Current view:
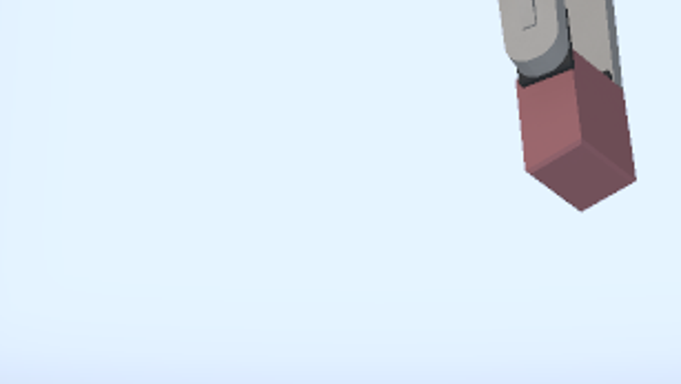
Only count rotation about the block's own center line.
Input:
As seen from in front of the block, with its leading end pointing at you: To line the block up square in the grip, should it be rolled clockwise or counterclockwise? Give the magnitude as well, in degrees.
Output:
14° clockwise
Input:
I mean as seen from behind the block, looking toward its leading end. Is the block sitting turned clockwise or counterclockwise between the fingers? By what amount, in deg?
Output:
14° clockwise
